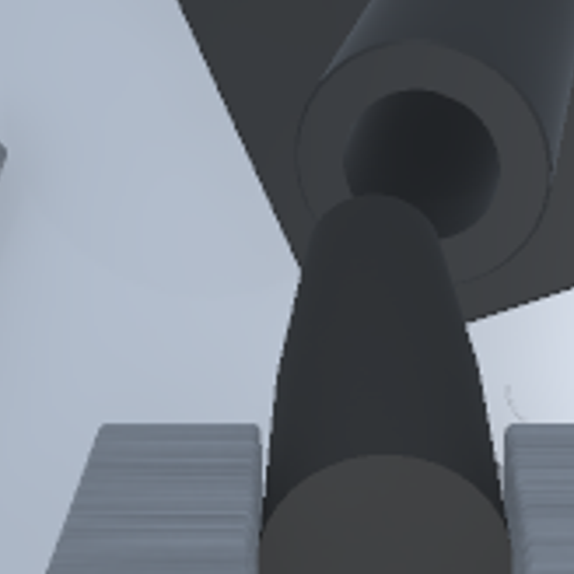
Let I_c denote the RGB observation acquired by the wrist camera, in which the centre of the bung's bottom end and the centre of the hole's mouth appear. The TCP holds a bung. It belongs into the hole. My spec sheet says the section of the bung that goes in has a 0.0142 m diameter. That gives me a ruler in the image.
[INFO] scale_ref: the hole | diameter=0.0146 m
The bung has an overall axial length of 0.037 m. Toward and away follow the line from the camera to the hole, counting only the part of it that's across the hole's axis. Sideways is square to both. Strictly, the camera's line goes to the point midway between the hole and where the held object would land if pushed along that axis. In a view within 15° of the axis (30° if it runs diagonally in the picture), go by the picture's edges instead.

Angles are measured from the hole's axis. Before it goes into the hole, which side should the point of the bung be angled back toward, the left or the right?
It should be angled back toward the right.
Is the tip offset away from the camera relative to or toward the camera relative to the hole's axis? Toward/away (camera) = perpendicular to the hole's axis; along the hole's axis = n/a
toward
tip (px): (373, 256)
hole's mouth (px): (421, 165)
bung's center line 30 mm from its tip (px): (382, 493)
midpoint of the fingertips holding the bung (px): (382, 490)
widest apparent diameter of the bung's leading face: 135 px
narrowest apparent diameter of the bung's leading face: 123 px
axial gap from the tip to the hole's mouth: 22.7 mm
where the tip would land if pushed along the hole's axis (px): (418, 150)
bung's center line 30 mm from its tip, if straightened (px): (287, 464)
